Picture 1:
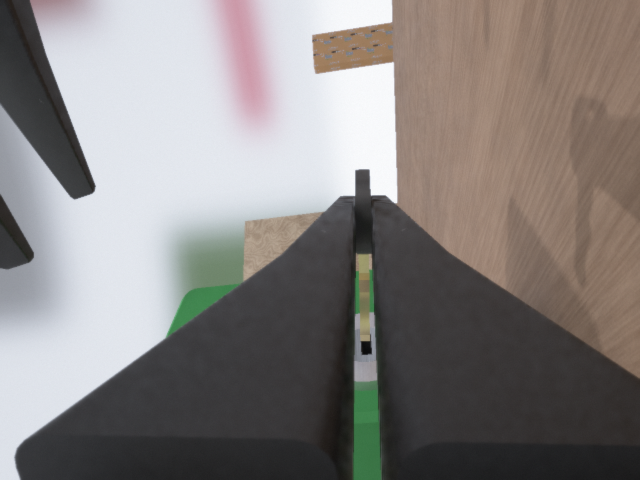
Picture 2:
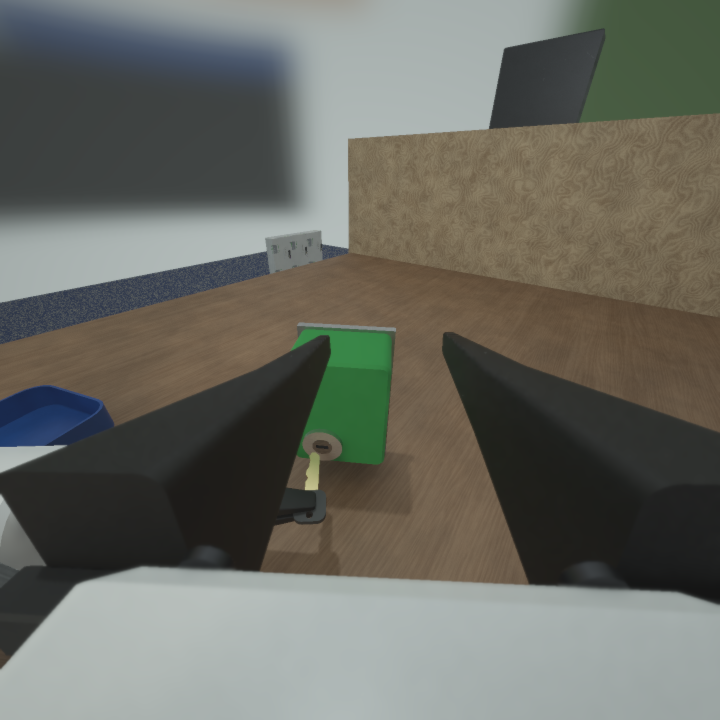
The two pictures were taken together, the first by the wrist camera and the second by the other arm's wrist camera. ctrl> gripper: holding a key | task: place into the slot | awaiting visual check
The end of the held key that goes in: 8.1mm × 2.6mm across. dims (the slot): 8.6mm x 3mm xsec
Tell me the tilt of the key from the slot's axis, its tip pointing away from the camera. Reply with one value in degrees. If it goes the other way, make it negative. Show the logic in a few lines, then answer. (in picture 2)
Tip at [313, 453]
30 mm back along its center line: [311, 495]
If it were straight, that would be at [302, 492]
The difference has a component of 1.7 px farther from the camera
At about 1.0 px/mm, that's 1.7 / 1.0 = 1.7 mm
Its back end leans asin(1.7 / 30) = 3° that way, so its tip points closer to the camera
Answer: -3

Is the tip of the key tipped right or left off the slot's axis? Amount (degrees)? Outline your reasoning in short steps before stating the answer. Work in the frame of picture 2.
Tip at [313, 453]
30 mm back along its center line: [311, 495]
If it were straight, that would be at [302, 492]
The difference has a component of 9.0 px right
At about 1.66 px/mm, that's 9.0 / 1.66 = 5.4 mm
Its back end leans asin(5.4 / 30) = 10° that way, so its tip points left
Answer: 10 degrees left

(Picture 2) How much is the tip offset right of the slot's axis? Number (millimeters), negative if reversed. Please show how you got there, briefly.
Tip at [313, 453], slot at [322, 447]
Gap along the axis ≈ 6.2 mm
Pushed straight in, it lands at [316, 446]
Its miss has a component of 6.1 px left
Scale that way ≈ 1.43 px/mm
Offset = 6.1 / 1.43 = 4.3 mm
Answer: -4.3

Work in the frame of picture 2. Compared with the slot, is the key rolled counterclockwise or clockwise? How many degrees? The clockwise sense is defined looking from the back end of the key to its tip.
1 degree clockwise

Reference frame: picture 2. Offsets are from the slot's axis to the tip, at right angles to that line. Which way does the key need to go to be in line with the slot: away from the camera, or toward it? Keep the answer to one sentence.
It needs to go toward the camera.

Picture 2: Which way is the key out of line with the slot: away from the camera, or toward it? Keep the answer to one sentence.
It is out of line away from the camera.
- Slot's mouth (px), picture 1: [366, 344]
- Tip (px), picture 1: [365, 338]
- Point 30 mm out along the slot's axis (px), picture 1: [353, 256]
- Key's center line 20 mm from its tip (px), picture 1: [364, 272]
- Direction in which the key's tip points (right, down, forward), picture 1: [0.05, 0.93, 0.37]
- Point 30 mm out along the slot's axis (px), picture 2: [312, 484]
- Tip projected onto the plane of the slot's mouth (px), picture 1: [367, 355]

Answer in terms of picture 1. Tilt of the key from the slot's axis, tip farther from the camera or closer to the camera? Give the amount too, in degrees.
9 degrees closer

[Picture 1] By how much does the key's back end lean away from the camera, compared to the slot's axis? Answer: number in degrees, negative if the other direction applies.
+9

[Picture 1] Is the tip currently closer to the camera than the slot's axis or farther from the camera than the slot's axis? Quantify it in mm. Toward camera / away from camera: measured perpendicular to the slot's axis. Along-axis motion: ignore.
4.5 mm closer

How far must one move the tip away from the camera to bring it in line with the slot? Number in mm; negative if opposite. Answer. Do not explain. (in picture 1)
+4.5
